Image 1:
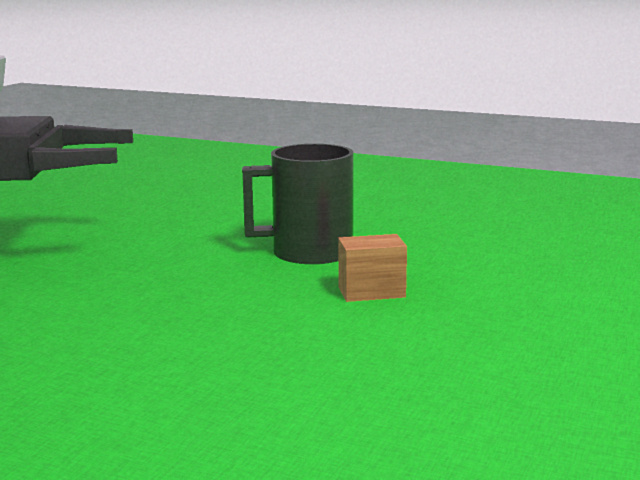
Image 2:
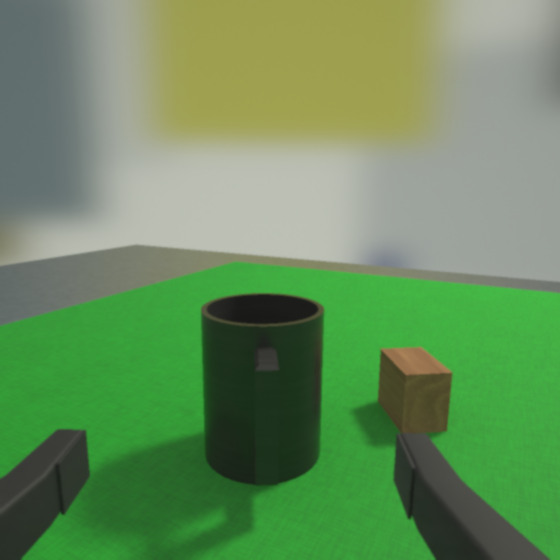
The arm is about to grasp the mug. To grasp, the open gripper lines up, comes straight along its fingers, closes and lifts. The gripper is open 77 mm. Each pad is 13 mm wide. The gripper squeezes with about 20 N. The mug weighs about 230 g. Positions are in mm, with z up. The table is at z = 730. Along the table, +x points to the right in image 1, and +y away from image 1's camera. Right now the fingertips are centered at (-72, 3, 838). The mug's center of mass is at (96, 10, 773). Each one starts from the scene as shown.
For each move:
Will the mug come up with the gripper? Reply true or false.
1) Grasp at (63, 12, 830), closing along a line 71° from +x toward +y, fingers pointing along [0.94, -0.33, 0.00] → false
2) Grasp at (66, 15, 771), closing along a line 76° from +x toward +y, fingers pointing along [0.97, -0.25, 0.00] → true
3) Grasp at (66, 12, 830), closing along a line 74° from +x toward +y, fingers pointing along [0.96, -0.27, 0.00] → false
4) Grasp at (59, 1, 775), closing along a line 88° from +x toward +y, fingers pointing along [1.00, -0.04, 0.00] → true
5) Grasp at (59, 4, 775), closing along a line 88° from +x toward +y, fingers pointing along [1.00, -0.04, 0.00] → true
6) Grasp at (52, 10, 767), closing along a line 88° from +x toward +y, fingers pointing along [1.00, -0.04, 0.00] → true
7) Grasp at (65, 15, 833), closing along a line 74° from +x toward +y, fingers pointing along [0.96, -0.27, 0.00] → false
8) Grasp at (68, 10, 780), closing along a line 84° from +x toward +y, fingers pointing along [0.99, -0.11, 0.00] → true
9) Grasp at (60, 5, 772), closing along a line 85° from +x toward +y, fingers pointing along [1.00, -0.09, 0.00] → true
